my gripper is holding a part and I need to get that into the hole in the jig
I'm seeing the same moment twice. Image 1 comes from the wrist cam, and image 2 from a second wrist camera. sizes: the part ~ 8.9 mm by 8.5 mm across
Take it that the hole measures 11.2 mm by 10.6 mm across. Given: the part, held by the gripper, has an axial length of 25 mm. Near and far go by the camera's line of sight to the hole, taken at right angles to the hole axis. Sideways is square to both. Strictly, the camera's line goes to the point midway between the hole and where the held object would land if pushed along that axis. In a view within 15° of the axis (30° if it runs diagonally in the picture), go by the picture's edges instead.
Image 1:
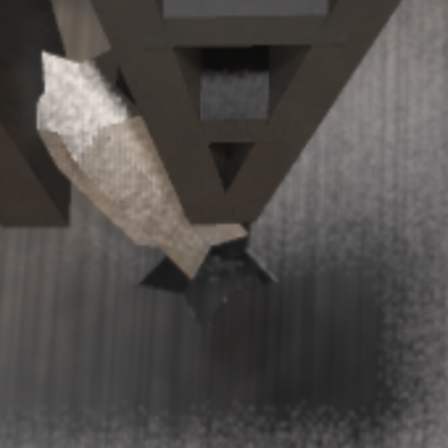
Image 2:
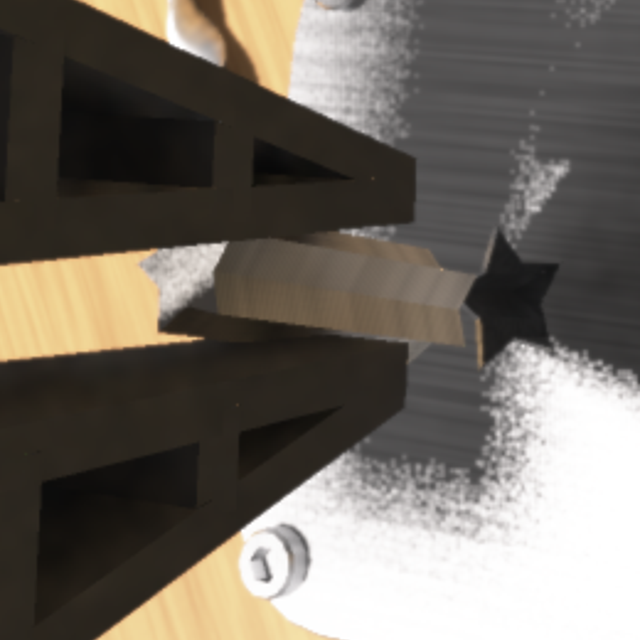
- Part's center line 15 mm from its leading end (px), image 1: (129, 153)
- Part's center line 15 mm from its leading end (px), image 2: (293, 285)
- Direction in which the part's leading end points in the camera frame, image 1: [0.17, 0.30, 0.94]
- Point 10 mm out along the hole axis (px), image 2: (427, 301)
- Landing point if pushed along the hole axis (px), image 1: (212, 262)
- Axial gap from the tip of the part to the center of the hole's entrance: 9 mm
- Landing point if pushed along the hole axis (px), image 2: (504, 304)
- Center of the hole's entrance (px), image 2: (506, 299)
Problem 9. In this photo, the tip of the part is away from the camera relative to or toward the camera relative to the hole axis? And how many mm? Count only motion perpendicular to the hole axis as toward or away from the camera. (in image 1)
0 mm
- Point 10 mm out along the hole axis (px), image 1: (184, 214)
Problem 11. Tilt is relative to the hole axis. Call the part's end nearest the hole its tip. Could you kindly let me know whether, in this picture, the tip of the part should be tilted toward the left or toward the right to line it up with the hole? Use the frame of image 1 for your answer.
The tip should be tilted toward the left.
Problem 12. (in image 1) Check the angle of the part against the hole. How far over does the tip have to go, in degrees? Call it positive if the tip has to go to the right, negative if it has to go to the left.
-7.2°
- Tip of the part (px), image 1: (192, 221)
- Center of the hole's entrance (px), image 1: (206, 260)
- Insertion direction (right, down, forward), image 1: [0.05, 0.35, 0.94]
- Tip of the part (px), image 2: (433, 307)
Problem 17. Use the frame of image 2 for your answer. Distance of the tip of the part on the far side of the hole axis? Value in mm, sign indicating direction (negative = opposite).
0
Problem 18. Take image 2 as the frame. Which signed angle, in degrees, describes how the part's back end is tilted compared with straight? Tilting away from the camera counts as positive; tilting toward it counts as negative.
+1.8°
